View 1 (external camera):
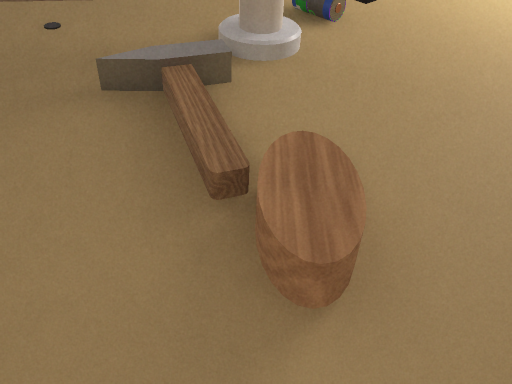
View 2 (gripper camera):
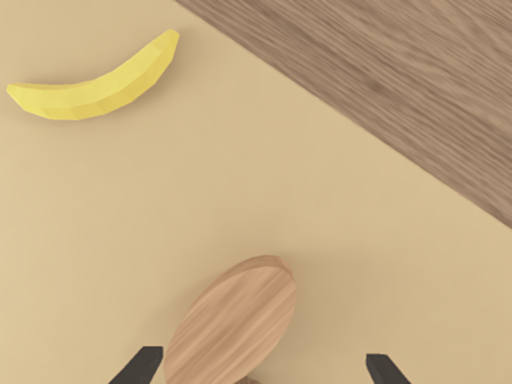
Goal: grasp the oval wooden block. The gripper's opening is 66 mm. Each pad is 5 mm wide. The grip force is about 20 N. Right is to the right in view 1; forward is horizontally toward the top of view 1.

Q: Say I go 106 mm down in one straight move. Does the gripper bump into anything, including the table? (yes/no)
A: no
